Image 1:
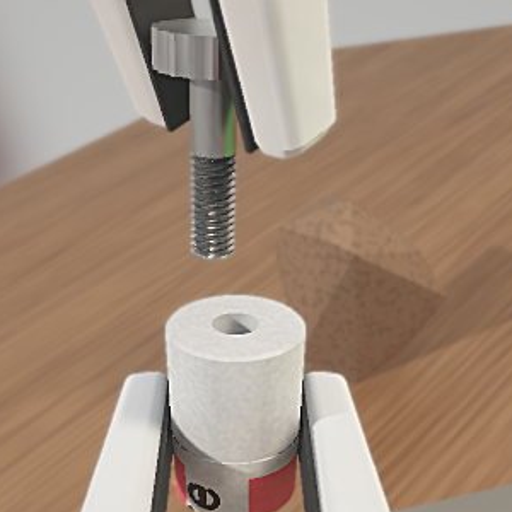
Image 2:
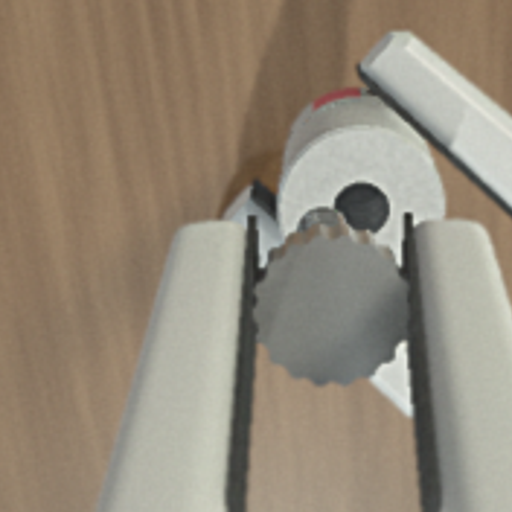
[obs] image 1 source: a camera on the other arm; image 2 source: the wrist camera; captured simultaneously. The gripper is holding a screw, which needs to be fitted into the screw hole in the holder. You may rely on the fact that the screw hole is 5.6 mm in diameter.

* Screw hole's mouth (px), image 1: (235, 323)
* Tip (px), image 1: (212, 251)
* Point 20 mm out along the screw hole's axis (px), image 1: (235, 143)
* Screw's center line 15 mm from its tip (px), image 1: (213, 110)
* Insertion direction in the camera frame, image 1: [0.00, 0.81, 0.58]
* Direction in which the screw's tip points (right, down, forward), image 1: [-0.03, 0.80, 0.60]
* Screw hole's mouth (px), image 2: (361, 209)
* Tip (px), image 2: (322, 231)
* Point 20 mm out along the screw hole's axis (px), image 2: (367, 271)
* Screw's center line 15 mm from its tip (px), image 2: (328, 282)
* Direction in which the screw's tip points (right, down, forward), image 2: [-0.04, -0.34, 0.94]
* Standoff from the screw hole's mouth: 8 mm
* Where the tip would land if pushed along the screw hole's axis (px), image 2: (322, 210)
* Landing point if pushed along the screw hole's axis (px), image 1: (214, 313)
